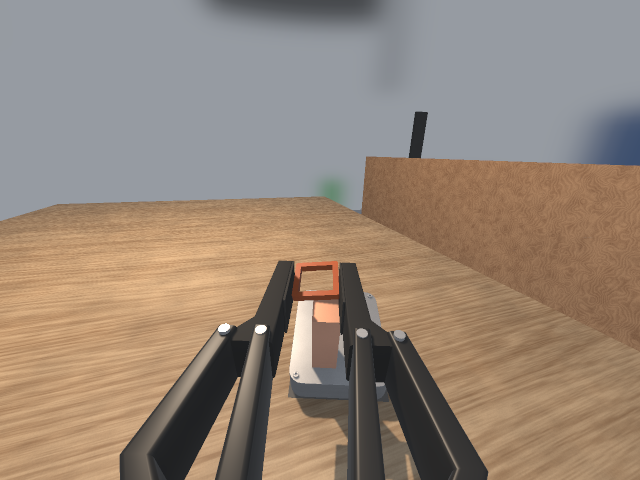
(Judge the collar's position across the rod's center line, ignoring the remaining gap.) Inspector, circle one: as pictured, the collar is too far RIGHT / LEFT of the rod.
Left

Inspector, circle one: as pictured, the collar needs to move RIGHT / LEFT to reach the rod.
Right

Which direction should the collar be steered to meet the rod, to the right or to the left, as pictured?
It should be steered to the right.

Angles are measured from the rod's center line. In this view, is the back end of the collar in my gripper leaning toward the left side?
Yes

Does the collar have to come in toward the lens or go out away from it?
in
